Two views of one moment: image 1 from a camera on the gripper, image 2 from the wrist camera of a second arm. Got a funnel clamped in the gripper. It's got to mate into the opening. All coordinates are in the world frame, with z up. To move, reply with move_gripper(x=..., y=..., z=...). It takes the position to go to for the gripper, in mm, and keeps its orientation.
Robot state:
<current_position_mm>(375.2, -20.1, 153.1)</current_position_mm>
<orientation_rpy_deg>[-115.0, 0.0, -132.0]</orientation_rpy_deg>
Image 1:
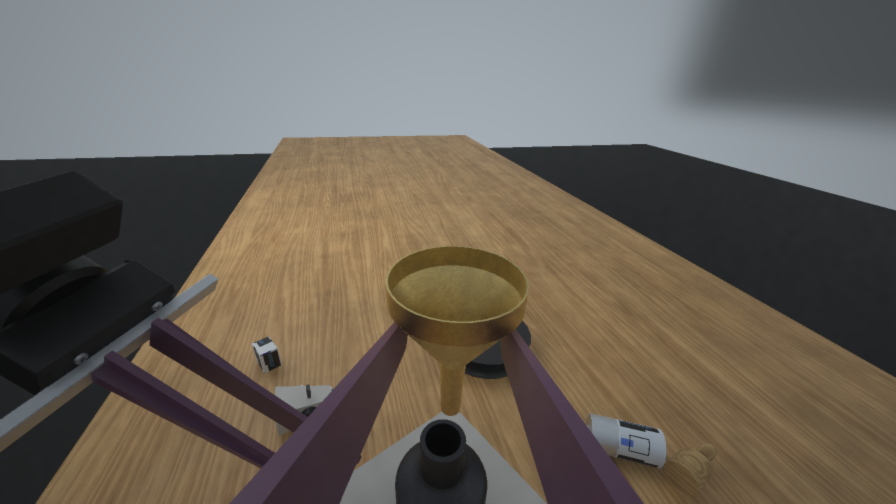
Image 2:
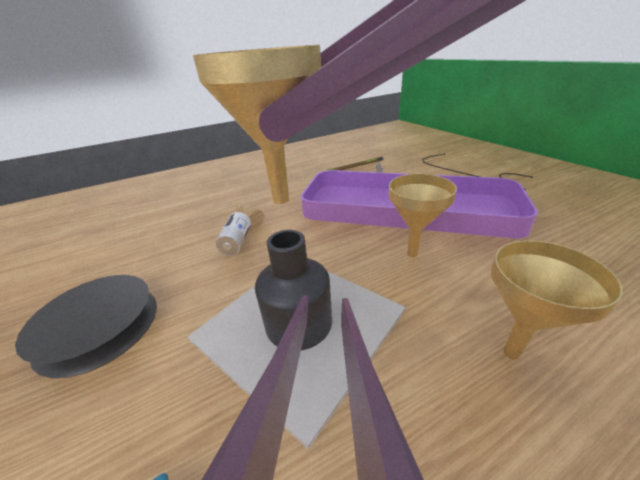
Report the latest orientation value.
[-115.0, 0.0, -132.0]
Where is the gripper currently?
(375.2, -20.1, 153.1)
